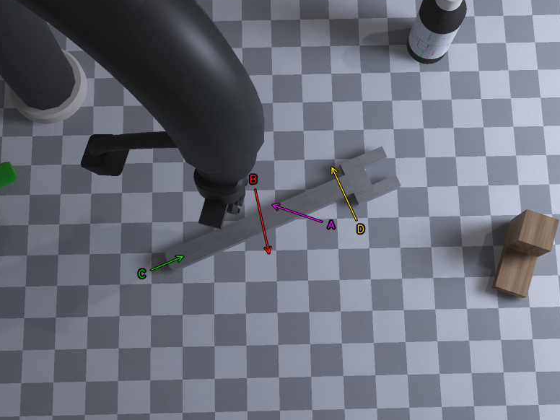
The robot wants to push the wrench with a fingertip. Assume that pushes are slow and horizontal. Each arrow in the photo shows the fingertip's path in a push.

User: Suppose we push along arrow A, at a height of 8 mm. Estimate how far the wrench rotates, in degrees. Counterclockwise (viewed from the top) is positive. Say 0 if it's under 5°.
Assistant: 0
